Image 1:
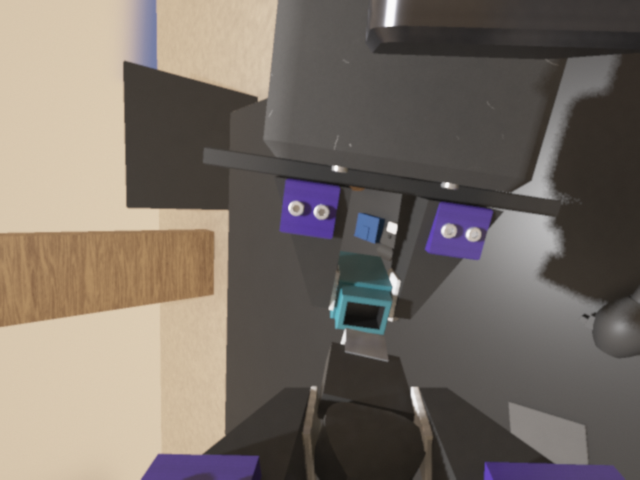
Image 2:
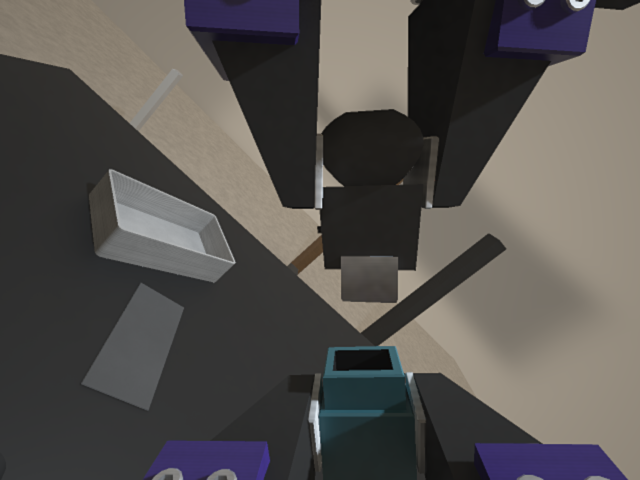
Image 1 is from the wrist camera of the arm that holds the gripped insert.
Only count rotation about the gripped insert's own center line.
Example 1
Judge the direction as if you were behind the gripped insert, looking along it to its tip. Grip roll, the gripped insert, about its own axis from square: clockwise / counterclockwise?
Clockwise
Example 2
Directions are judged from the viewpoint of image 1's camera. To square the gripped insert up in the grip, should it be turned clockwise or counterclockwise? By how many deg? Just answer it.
17.2° counterclockwise
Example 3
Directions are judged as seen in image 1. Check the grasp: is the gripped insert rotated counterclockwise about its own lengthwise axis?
No
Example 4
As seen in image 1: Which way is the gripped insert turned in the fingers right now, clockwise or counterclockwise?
Clockwise
